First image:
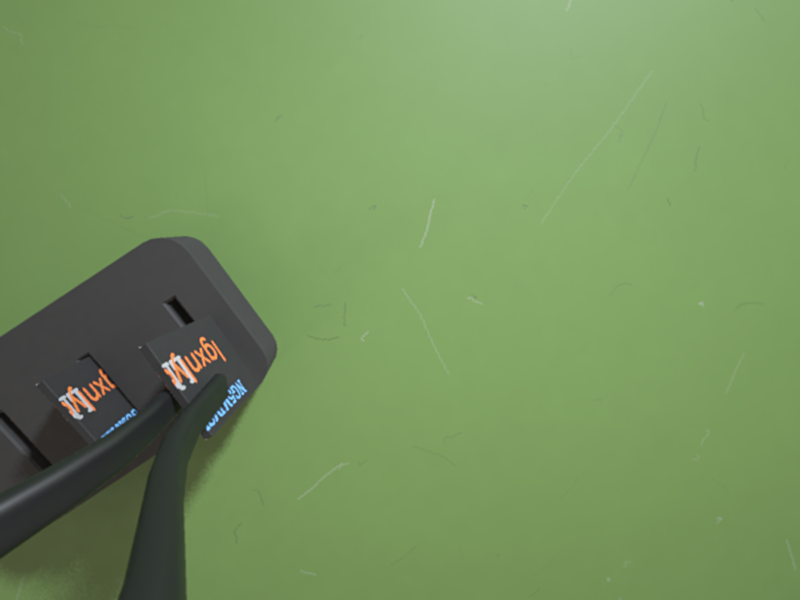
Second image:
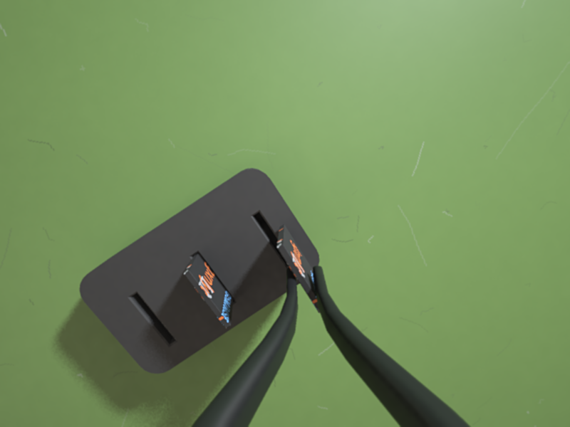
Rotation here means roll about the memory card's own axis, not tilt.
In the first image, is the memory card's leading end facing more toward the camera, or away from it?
away
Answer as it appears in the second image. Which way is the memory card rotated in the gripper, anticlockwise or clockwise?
anticlockwise
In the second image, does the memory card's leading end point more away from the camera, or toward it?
away
